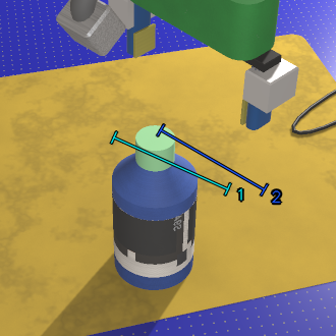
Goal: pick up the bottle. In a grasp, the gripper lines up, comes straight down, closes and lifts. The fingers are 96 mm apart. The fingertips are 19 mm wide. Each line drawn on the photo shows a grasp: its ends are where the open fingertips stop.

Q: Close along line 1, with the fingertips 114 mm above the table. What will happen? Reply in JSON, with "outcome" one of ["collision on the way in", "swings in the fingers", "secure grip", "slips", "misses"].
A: {"outcome": "secure grip"}
